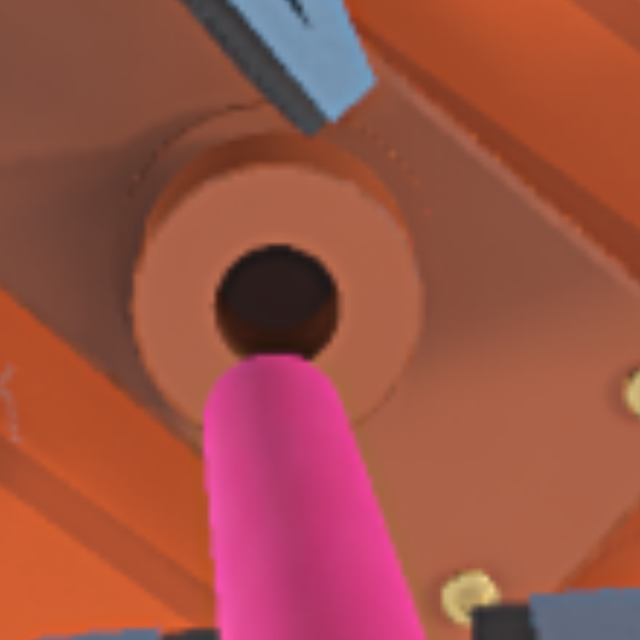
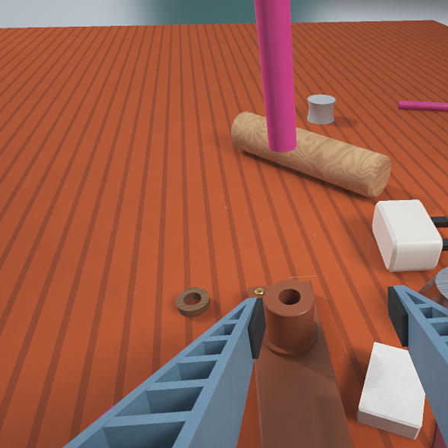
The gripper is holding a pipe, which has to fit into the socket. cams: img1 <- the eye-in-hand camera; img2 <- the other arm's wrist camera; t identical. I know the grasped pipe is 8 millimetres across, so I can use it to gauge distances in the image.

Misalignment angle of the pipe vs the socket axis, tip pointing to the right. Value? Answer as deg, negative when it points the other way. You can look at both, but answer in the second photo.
+3
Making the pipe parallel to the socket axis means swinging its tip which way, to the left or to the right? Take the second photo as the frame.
Left
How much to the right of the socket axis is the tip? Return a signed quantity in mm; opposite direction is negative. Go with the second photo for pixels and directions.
-1.4
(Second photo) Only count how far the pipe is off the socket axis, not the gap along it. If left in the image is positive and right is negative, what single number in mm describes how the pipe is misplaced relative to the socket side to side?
+1.4 mm
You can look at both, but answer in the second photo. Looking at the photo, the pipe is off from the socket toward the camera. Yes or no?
Yes
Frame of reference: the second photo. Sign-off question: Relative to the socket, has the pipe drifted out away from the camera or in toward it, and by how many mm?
In toward the camera, 2.2 mm
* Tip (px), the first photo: (273, 424)
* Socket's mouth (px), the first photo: (277, 307)
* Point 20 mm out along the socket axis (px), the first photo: (278, 350)
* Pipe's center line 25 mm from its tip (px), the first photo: (286, 483)
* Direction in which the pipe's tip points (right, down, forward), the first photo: [-0.01, -0.11, 0.99]
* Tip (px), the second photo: (282, 145)
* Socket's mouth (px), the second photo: (289, 296)
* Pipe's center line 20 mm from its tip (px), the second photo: (277, 69)
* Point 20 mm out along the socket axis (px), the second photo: (289, 258)
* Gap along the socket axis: 64.4 mm
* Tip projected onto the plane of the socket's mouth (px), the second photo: (286, 300)
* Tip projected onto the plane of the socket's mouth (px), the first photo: (270, 271)
